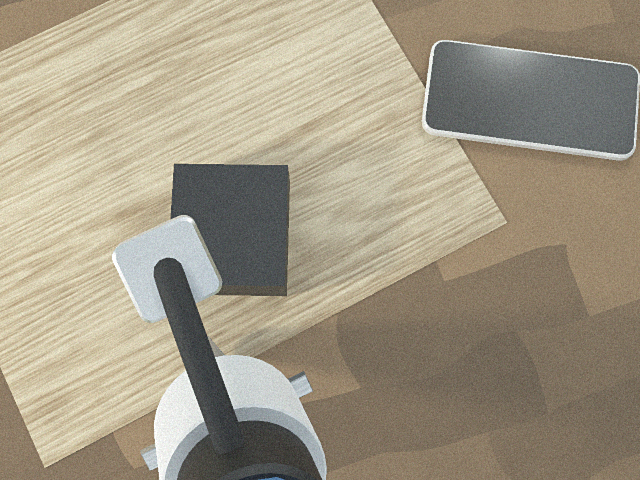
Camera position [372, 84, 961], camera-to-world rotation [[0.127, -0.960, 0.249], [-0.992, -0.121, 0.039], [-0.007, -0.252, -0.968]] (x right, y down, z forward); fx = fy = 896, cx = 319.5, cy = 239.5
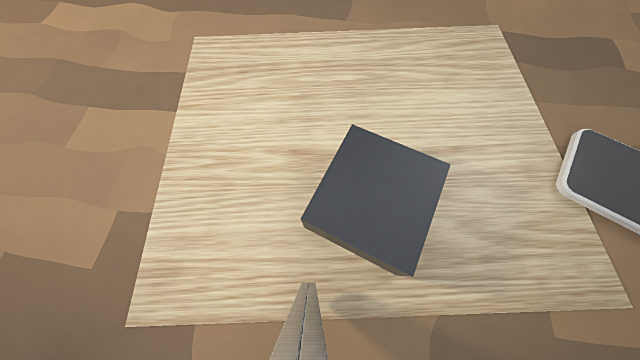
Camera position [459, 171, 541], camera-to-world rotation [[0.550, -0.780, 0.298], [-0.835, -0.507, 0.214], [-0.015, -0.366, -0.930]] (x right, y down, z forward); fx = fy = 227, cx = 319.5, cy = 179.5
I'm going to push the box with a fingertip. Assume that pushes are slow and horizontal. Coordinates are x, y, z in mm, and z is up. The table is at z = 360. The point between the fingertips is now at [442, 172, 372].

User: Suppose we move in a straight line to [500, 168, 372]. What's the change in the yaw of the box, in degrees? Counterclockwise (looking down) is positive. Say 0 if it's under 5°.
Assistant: 0

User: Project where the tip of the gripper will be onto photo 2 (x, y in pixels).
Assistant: [358, 222]

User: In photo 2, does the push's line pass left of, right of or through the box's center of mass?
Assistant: Through it
